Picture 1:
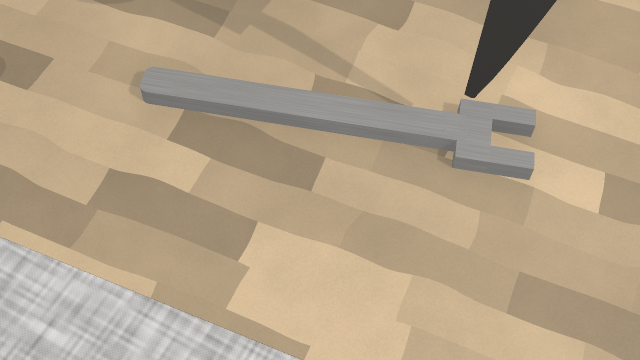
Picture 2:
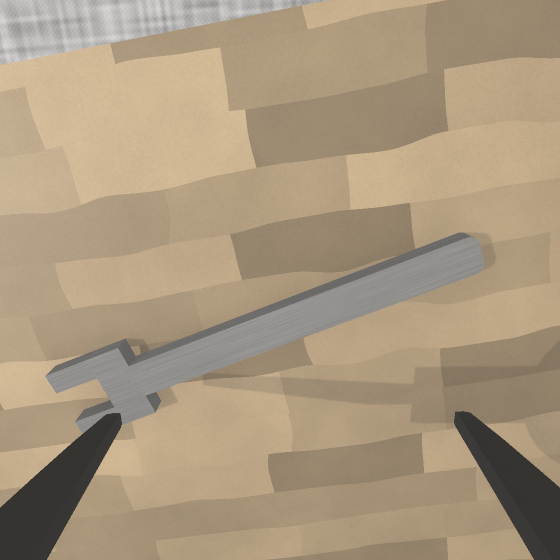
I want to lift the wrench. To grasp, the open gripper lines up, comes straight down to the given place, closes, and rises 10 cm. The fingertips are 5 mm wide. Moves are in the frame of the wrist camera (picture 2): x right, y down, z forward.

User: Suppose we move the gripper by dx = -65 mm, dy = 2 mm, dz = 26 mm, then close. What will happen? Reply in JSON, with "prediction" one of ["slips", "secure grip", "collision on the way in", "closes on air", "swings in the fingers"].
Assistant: {"prediction": "secure grip"}
